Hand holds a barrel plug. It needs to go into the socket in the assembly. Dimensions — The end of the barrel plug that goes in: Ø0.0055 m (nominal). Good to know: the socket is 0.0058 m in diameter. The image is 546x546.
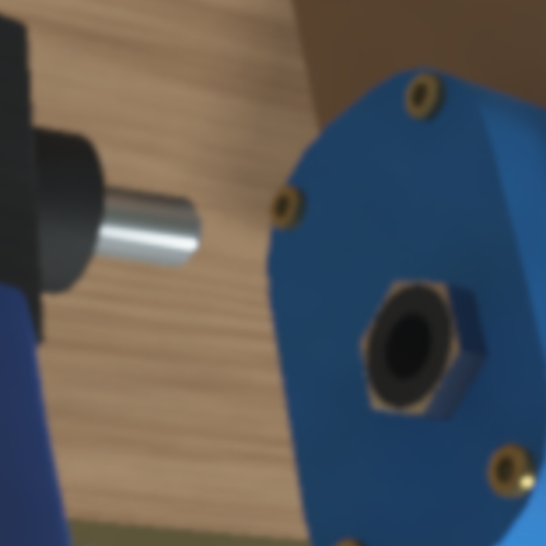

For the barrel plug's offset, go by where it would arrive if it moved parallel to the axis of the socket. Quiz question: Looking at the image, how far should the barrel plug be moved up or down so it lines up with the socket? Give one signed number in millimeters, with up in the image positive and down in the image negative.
-4.5 mm

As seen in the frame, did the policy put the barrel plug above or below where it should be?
Above

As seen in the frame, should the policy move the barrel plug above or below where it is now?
Below

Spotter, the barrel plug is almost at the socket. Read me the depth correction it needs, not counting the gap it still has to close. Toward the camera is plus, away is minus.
+0.9 mm

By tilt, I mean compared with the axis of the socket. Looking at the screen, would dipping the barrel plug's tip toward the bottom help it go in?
Yes
